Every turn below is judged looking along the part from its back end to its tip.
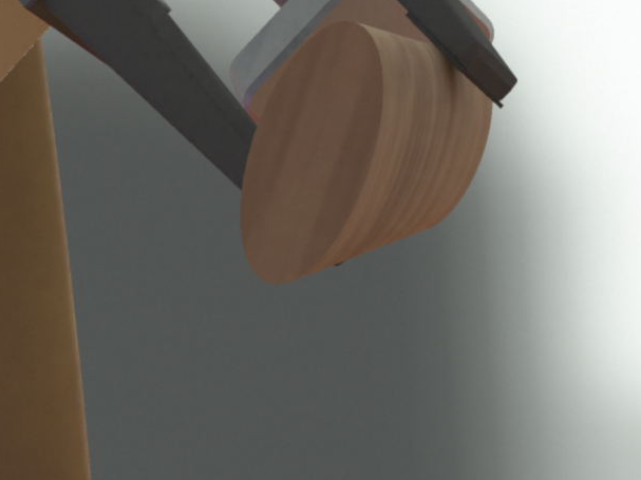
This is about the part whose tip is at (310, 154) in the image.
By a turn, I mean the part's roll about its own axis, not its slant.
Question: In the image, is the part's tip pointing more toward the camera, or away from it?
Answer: Toward
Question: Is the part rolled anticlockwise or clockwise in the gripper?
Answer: Clockwise
